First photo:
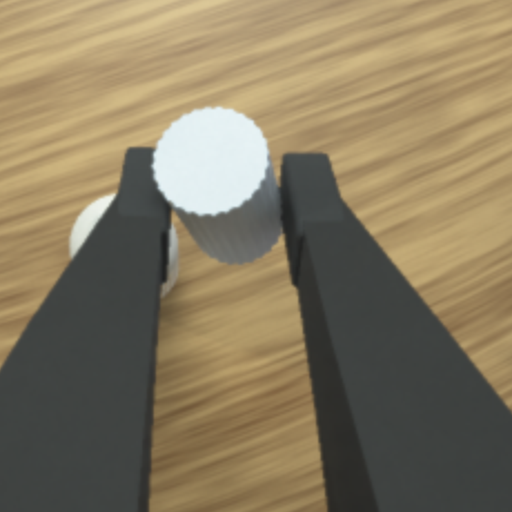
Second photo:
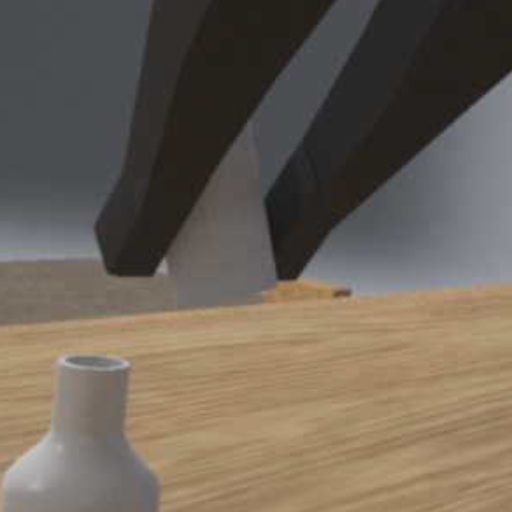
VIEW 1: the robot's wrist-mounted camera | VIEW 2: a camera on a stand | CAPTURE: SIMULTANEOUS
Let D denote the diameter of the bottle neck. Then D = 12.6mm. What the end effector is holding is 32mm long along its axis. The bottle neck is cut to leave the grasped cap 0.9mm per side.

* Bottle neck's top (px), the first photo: [115, 235]
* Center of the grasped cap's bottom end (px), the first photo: [237, 219]
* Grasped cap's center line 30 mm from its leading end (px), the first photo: [212, 163]
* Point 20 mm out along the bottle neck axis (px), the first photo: [106, 221]
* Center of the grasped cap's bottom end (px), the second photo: [226, 294]
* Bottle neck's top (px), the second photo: [94, 361]
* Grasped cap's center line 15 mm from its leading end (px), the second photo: [212, 216]
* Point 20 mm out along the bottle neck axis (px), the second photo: [105, 249]
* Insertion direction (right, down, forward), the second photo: [-0.12, 0.99, 0.09]
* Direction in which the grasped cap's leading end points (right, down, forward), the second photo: [0.16, 0.98, 0.08]
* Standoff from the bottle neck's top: 12.0 mm
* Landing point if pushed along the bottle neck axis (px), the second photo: [219, 356]
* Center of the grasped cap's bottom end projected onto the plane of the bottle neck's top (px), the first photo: [233, 227]
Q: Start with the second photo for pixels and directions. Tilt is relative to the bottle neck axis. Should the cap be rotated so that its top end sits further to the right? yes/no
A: yes
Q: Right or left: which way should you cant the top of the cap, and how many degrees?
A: Right, 15 degrees
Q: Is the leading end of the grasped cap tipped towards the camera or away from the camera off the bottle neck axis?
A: Towards
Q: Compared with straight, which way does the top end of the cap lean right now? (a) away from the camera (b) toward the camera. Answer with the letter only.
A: a
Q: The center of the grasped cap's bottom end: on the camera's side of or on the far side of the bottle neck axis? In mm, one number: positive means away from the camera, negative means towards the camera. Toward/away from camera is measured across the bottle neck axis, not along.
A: +14.0
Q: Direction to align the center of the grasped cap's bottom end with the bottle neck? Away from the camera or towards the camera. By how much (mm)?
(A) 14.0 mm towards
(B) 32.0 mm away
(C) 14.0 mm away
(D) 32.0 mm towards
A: A
